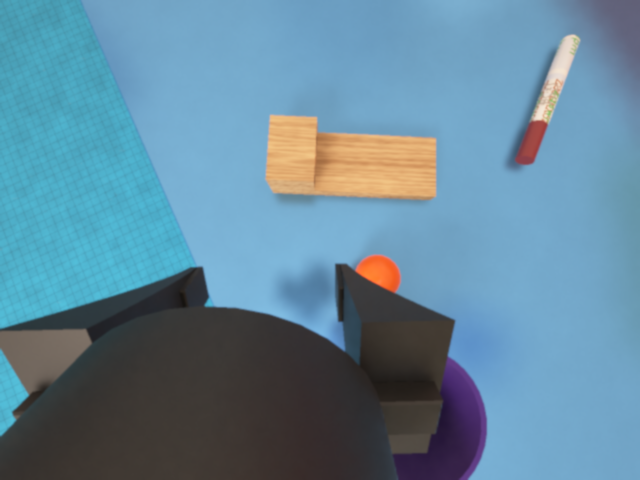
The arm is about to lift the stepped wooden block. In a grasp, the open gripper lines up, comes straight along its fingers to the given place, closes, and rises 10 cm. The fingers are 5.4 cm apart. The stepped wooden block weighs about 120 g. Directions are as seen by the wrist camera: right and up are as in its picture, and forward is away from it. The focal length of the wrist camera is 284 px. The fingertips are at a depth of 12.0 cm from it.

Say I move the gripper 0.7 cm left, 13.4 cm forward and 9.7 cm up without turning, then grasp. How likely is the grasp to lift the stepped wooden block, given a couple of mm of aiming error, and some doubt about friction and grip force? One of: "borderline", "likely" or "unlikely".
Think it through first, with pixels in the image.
Open fingertips: [259, 150] and [319, 149]
Their height above the table: 3.3 cm
Way in: clear.
The fingers overlap it by 1.4 cm from their tips.
Width at the pads: 4.2 cm
Once gripped, the pads press on it head-on.
Weight: about 120 g
Center of mass: [334, 162]
The pads can hold that.
Answer: likely
